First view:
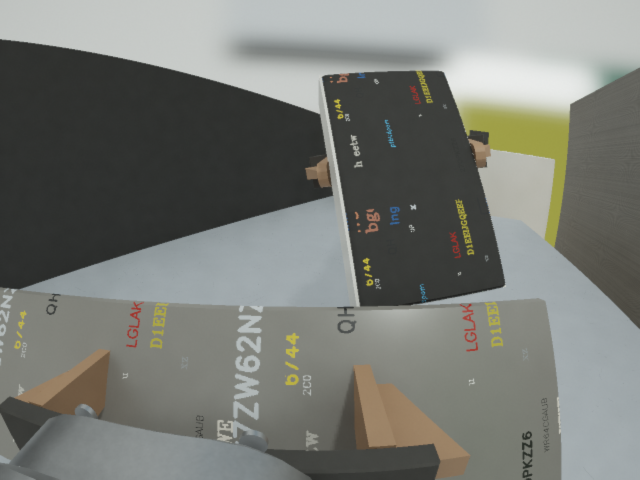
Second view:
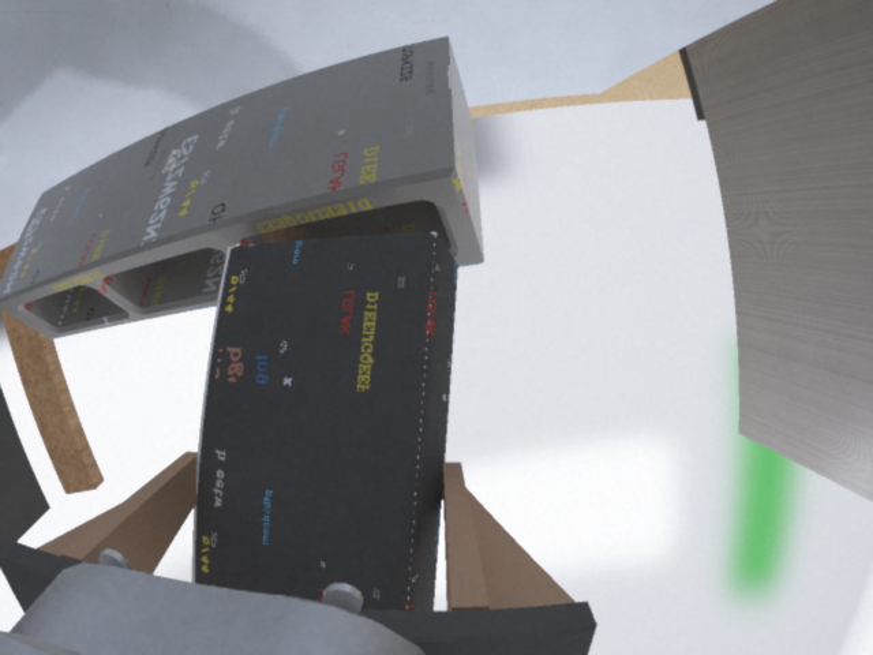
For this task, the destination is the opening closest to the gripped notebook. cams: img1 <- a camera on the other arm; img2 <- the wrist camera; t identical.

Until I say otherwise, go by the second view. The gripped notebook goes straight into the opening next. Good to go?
Not yet. Tilt the gripped notebook's back end 15° to the near side, pivoting on its leading end. Move the gripped notebook 8.5 mm to the far side. Then guide it straight in.
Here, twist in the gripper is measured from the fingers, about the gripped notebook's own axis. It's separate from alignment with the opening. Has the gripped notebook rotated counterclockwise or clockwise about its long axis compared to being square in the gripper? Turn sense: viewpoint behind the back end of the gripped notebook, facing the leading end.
counterclockwise
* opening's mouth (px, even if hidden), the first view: [427, 317]
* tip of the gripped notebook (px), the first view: [429, 302]
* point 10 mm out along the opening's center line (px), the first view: [425, 290]
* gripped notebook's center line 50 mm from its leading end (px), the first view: [405, 179]
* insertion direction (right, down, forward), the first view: [0.00, 0.90, -0.44]
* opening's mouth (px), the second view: [341, 249]
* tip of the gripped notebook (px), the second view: [340, 254]
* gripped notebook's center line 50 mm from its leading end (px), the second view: [317, 452]
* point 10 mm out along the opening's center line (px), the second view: [337, 279]
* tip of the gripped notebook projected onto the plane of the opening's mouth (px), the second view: [343, 231]
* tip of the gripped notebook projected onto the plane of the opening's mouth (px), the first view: [431, 321]
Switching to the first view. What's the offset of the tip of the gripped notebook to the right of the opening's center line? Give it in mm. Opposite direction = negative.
1.4
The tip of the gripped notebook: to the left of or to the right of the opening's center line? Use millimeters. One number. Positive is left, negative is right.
-1.4
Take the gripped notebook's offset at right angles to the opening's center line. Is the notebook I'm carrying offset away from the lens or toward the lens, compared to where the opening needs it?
It's offset away from the lens.
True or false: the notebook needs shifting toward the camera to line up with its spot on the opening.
True
